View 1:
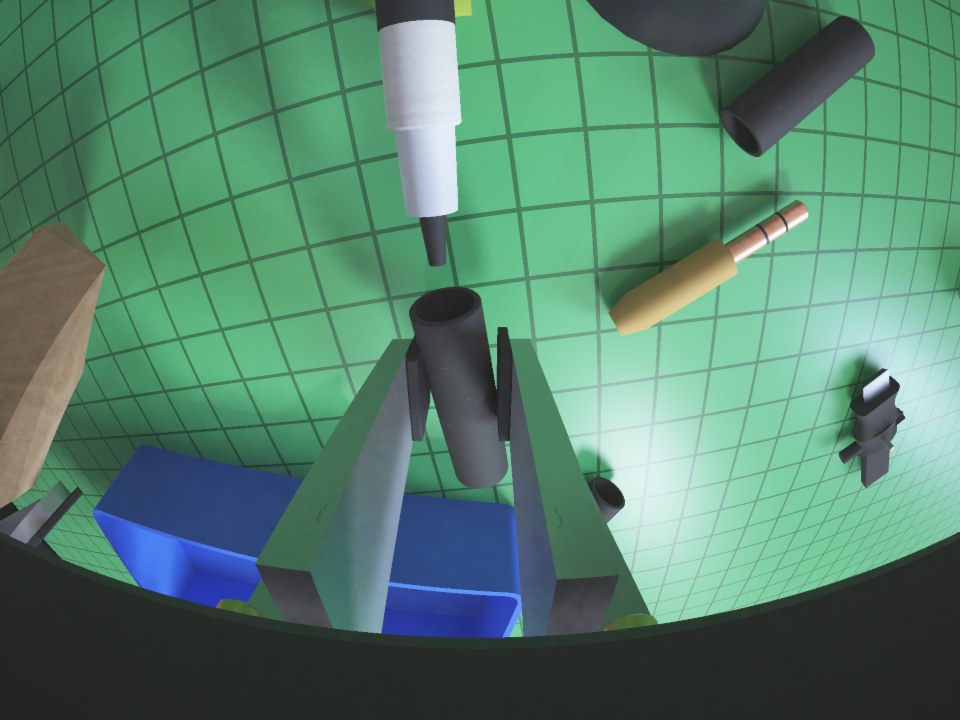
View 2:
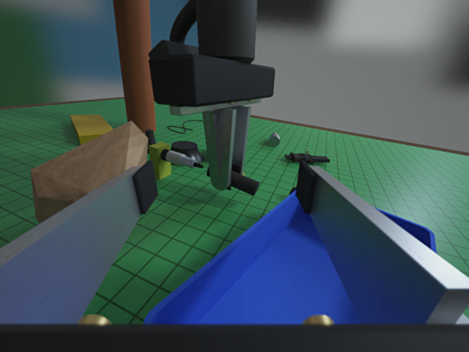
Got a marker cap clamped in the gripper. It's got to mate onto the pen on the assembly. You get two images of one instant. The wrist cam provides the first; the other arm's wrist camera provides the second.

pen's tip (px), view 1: (437, 264)
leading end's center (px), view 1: (444, 304)
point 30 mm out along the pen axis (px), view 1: (451, 390)
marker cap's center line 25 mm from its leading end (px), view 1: (464, 393)
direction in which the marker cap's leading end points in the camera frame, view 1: [-0.14, -0.77, -0.62]
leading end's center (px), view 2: (210, 169)
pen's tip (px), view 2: (202, 166)
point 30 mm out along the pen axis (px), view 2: (226, 174)
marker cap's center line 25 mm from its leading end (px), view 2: (231, 178)
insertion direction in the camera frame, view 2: [-0.88, -0.28, 0.37]
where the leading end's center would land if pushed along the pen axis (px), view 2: (203, 167)
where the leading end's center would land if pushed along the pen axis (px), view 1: (440, 263)
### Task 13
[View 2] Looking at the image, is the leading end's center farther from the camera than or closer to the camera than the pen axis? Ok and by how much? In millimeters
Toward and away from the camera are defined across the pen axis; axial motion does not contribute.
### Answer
0.7 mm farther
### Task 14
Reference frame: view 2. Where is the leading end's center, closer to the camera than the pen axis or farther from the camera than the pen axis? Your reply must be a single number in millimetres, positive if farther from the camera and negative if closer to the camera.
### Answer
0.7
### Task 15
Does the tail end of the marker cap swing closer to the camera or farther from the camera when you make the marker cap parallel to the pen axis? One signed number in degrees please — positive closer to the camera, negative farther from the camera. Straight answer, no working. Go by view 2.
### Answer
8
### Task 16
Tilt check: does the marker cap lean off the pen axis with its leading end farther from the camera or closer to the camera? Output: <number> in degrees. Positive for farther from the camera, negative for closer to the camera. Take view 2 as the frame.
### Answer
-8
